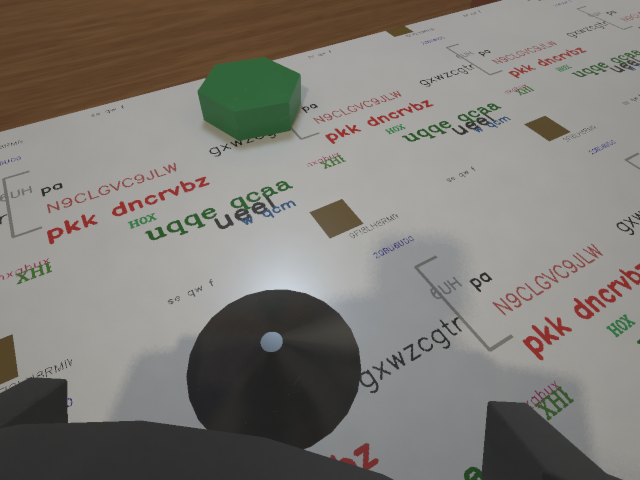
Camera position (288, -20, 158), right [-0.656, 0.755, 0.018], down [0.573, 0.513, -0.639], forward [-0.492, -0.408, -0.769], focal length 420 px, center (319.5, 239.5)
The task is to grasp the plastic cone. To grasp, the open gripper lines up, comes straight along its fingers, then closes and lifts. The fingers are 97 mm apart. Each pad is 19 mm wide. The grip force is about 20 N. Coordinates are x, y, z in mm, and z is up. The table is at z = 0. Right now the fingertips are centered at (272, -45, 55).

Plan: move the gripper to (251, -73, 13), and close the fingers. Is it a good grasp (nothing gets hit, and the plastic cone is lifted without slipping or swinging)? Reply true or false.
false

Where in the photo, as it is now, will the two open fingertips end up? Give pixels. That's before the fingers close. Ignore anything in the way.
(136, 355) and (405, 369)

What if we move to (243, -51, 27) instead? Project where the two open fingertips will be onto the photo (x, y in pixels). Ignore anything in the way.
(182, 362) and (483, 377)
